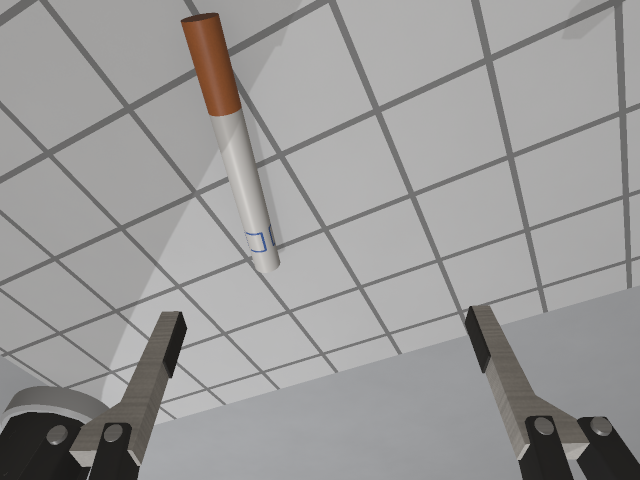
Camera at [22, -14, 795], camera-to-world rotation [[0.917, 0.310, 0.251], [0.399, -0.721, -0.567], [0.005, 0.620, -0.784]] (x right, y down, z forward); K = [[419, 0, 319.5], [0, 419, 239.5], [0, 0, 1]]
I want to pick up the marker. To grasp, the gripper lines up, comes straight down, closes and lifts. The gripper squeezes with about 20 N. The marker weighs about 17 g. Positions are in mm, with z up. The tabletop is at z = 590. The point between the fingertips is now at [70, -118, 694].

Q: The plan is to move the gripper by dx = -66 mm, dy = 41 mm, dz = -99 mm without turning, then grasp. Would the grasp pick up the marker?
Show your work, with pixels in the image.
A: Open fingertips: [113, 56] and [337, 51]
Their height above the table: 5 mm
Way in: clear.
The fingers overlap it by 11 mm from their tips.
Width at the pads: 16 mm
Once gripped, the pads press on it head-on.
Weight: about 17 g
Center of mass: [240, 164], 54 mm horizontally from the middle of where it's gripped
The pads can hold that.
Answer: Yes
